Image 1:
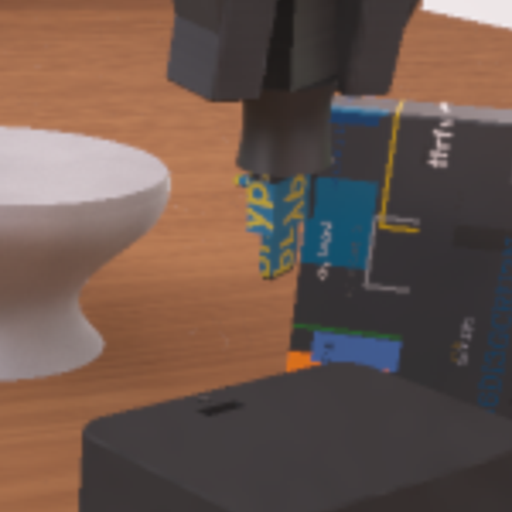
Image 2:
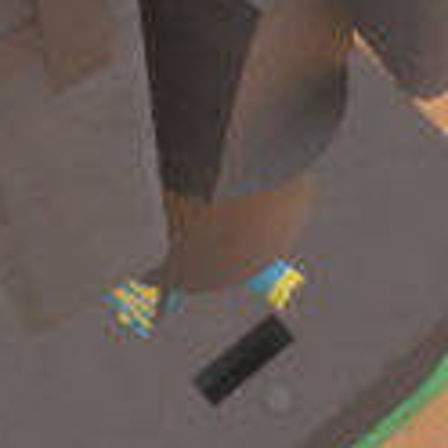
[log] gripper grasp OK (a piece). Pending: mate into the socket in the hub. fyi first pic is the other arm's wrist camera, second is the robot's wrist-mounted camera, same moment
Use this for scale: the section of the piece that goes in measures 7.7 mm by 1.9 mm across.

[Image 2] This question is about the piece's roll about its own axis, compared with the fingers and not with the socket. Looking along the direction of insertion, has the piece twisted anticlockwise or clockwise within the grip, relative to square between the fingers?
anticlockwise
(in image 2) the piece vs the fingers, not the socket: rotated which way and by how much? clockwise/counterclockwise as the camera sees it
counterclockwise, 19°
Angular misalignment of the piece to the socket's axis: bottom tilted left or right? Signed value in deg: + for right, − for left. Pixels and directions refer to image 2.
-4
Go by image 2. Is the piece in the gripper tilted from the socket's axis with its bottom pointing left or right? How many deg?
4° left
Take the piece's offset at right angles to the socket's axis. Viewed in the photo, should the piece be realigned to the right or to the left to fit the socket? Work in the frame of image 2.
Right
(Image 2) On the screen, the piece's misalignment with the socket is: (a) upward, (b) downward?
(b) downward
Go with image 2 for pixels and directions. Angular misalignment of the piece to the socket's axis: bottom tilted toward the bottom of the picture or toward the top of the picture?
down
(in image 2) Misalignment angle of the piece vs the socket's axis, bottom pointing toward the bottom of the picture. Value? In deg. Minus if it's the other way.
6
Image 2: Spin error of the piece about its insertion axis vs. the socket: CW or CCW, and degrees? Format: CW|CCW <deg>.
CCW 11
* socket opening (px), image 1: (221,408)
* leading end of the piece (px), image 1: (277,274)
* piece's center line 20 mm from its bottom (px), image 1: (284,148)
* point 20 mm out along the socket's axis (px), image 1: (233,289)
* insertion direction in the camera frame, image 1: [-0.04, 0.89, 0.46]
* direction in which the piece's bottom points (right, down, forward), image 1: [0.03, 0.84, 0.54]
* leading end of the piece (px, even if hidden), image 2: (164,296)
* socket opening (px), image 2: (243,359)
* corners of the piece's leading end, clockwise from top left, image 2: (183,259), (199,272), (145,334), (128,320)
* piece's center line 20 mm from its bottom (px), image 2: (194,163)
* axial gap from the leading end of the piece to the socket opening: 22.2 mm
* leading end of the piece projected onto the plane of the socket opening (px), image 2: (158,379)
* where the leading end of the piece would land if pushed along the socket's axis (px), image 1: (263,407)
